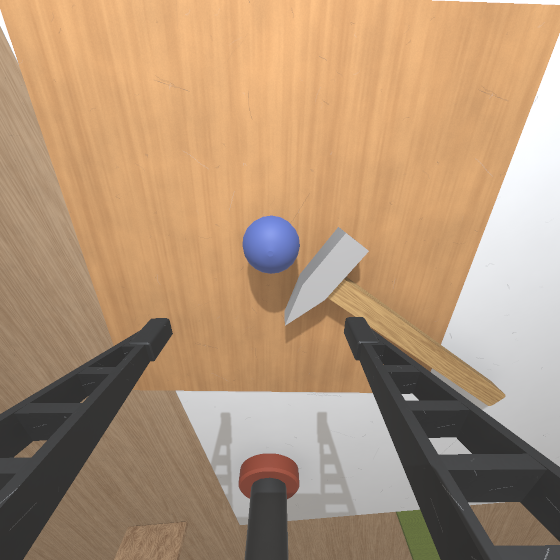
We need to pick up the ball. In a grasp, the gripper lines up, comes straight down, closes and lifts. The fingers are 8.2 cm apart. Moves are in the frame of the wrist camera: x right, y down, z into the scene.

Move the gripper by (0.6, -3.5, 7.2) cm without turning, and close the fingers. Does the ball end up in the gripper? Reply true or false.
false

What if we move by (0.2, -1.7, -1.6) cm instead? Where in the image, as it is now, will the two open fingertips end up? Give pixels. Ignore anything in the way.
(159, 292) and (360, 291)

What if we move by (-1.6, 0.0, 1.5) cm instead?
(155, 320) and (307, 319)

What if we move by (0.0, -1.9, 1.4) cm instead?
(184, 286) and (336, 285)

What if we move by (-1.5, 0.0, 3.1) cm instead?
(170, 316) and (305, 315)

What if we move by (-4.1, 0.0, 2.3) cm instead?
(119, 318) and (262, 317)

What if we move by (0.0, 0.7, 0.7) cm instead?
(178, 337) and (340, 336)

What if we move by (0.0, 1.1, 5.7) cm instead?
(208, 325) and (322, 324)

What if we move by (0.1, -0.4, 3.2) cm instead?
(197, 309) and (331, 308)
